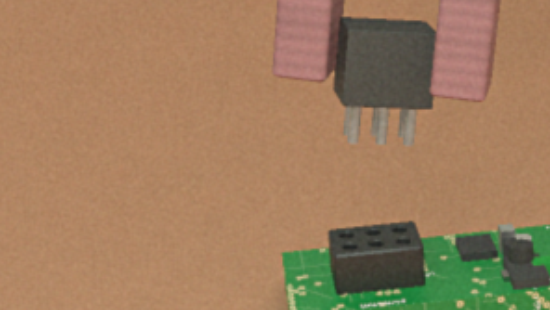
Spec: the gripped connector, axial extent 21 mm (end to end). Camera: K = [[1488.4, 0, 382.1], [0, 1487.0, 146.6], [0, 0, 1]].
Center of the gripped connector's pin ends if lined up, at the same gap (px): (368, 128)
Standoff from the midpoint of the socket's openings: 22 mm
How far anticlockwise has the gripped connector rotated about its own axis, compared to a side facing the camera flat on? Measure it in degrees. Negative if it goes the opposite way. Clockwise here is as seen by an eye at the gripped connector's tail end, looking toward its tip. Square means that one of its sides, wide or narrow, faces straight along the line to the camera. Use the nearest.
12
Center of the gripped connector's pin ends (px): (378, 139)
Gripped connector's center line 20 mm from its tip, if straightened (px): (372, 34)
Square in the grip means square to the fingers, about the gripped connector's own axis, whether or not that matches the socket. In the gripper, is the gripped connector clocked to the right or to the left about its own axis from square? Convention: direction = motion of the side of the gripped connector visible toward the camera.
Right
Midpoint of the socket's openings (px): (375, 237)
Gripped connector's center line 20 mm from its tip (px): (388, 31)
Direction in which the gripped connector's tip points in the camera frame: [-0.09, 0.96, 0.28]
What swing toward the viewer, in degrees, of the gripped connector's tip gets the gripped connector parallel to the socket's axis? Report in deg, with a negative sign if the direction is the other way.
-6
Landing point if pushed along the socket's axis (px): (384, 249)
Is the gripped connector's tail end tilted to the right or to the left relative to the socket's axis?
Right
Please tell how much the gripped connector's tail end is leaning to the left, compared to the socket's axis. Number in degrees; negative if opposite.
-8
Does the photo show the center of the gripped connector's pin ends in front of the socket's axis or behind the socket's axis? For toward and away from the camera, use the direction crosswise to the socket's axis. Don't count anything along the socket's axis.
In front
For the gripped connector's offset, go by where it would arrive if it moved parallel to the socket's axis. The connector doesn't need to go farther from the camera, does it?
Yes, it does.
